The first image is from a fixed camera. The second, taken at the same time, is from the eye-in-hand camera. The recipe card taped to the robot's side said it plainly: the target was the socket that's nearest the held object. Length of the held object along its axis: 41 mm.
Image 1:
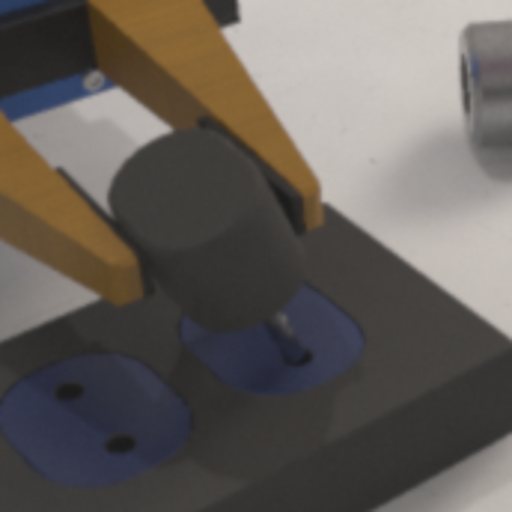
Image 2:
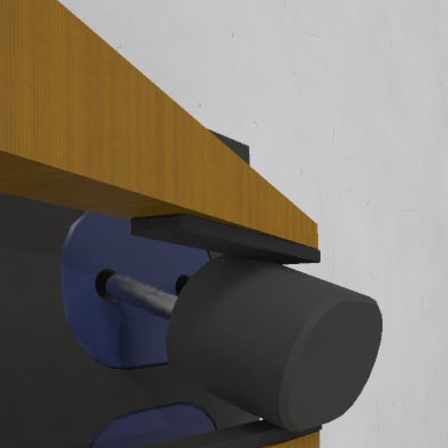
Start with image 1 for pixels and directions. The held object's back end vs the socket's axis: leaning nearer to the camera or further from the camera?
nearer
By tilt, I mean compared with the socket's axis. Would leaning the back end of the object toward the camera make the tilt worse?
Yes
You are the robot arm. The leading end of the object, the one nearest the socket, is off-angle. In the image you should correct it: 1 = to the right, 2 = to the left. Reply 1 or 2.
2
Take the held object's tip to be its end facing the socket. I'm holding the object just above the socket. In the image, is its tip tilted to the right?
Yes
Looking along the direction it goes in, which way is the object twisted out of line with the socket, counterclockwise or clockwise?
It's twisted 2.7° clockwise out of line.
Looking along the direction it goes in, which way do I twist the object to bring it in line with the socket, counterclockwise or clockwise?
Twist it 2.7° counterclockwise.
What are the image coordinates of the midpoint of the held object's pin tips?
(268, 329)
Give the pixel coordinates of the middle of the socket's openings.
(270, 333)
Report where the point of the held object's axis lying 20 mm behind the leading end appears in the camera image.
(229, 264)
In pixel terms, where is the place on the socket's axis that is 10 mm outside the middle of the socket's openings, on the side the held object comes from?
(266, 291)
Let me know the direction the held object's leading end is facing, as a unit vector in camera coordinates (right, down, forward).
[0.25, 0.60, 0.76]
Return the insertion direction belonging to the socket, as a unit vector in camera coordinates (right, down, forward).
[0.00, 0.79, 0.61]
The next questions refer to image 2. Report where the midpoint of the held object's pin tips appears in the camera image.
(154, 288)
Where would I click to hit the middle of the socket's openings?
(150, 287)
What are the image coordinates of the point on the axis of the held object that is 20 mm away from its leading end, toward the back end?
(239, 322)
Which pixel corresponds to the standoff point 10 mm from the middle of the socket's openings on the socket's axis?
(193, 285)
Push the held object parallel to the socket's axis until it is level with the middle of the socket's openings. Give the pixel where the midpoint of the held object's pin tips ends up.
(149, 288)
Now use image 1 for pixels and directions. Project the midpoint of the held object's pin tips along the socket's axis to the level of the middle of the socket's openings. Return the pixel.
(269, 333)
